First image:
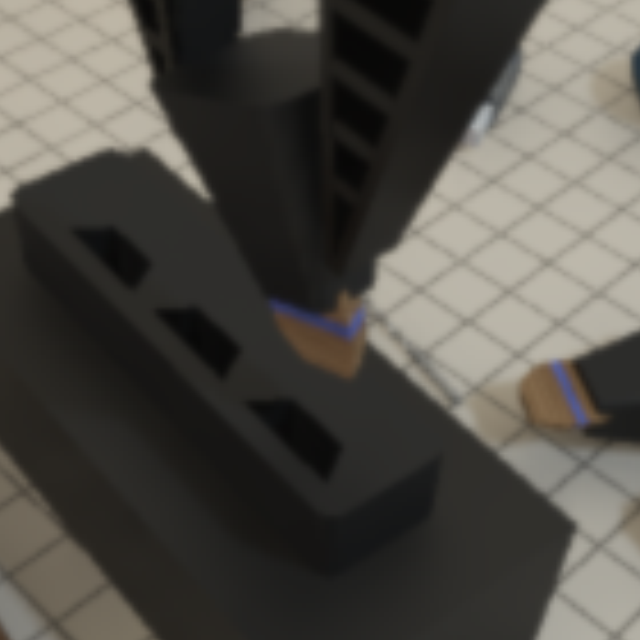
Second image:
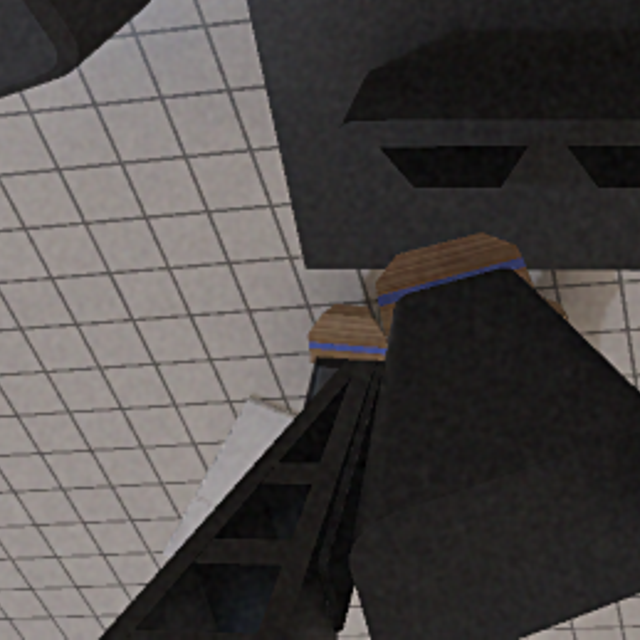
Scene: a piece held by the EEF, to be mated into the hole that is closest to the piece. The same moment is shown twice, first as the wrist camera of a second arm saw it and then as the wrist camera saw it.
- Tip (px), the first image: (335, 364)
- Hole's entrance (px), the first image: (301, 431)
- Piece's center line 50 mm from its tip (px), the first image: (273, 86)
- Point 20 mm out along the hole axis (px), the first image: (303, 355)
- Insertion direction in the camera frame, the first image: [0.00, 0.59, 0.80]
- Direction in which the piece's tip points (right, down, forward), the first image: [0.23, 0.77, 0.59]
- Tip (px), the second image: (441, 253)
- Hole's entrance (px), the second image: (455, 167)
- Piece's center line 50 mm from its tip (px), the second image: (526, 526)
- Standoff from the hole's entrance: 0.0143 m
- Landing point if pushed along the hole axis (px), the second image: (454, 199)
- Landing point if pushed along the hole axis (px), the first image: (331, 417)

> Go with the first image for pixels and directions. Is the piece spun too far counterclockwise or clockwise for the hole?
Counterclockwise

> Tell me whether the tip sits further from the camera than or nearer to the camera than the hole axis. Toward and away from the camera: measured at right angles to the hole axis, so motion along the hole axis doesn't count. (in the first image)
Further

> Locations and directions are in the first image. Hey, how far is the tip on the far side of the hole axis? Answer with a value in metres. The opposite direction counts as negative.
0.0041

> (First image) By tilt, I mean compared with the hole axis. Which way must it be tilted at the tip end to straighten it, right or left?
left

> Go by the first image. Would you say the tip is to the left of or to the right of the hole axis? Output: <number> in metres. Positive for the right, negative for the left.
0.0057

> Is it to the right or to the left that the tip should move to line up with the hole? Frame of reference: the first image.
Left

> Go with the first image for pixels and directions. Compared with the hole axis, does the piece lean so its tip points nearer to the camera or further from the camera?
Nearer

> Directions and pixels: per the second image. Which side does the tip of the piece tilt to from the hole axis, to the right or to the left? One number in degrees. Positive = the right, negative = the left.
-19

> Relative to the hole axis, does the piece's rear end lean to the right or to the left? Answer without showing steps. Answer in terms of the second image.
Right
